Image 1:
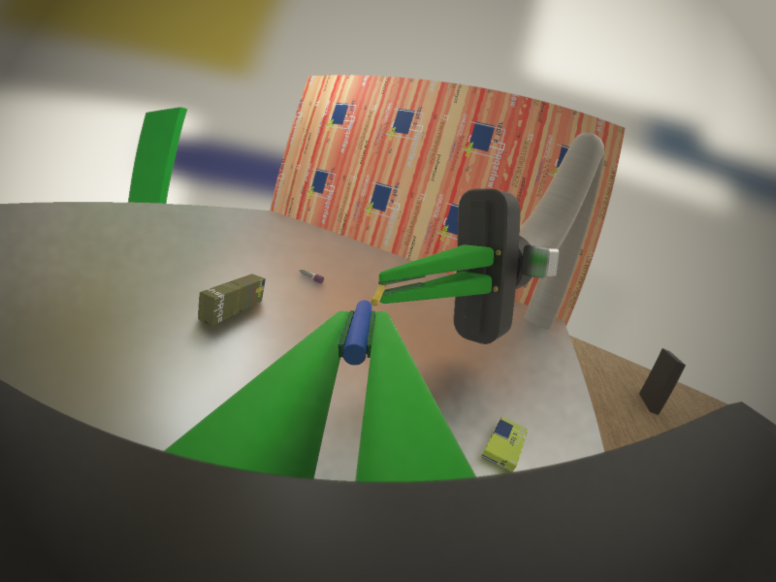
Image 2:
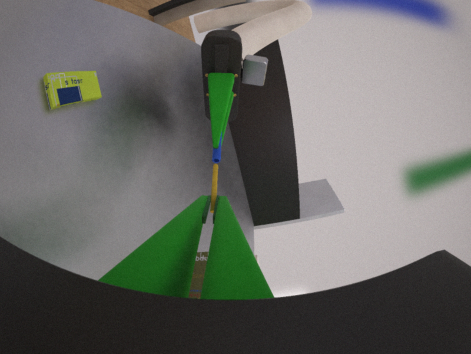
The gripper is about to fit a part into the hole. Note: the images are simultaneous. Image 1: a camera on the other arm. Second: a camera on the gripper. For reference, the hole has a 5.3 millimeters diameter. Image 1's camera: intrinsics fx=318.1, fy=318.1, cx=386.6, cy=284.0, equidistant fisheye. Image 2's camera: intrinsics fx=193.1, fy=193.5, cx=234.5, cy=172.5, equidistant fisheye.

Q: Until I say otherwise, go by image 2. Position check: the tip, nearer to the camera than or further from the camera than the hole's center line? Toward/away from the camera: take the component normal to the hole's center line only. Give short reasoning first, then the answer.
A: Image 2: tip at (215, 164), hole at (216, 160)
Image 1: tip at (374, 303), hole at (364, 307)
Let g be the gap along the axis, d the offset away from image 2's camera, and s the offset to the right in image 2
s ≈ -0.2 mm
In image 2 it looks 3.4 mm out along the axis: 0.8 g + 0.6 d = 3.4
In image 1 it looks 4.8 mm across the axis (right is positive): -0.96 d - 0.28 s = 4.8
Solving: g = 8.0 mm, d = -4.9 mm
Answer: Nearer
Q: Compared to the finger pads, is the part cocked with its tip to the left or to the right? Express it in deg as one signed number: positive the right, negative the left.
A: 0
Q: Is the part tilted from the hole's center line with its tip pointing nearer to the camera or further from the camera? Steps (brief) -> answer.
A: If it were straight, the part would be seen about 54° from end-on
It's seen about 48° from end-on
Its tail end leans 54 - 48 = 6° nearer to the camera, so its tip points further from the camera
Answer: Further
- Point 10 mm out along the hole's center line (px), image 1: (365, 302)
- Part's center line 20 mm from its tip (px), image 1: (378, 294)
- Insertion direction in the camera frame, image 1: [0.01, 0.21, -0.98]
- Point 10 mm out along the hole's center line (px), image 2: (215, 169)
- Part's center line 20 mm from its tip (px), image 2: (214, 181)
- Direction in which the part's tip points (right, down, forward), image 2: [-0.02, -0.77, 0.63]
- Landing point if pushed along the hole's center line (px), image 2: (216, 157)
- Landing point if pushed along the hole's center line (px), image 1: (373, 307)
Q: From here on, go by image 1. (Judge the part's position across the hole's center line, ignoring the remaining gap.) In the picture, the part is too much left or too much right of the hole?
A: Too much right
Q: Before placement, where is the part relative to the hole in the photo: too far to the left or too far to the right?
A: It's too far to the right.
